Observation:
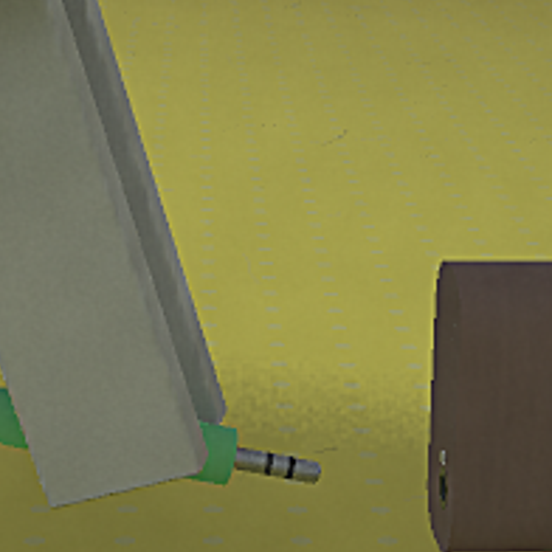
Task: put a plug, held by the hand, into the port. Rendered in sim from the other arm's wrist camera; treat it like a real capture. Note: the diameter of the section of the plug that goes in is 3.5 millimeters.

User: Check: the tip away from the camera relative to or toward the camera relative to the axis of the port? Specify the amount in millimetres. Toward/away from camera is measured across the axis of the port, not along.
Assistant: Unclear from this view: somewhere between 3 mm toward and 8 mm away. I'd look again from closer, or from another side.
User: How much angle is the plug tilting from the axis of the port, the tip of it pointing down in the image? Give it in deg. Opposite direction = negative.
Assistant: +11
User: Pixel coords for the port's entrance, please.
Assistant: [443, 487]
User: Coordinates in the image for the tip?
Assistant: [318, 473]
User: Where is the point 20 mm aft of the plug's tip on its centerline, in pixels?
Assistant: [191, 449]
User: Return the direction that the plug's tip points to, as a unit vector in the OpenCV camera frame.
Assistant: [0.92, 0.17, 0.35]
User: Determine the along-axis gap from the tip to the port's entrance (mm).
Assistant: 18
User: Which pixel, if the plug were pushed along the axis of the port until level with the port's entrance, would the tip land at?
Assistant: [435, 471]
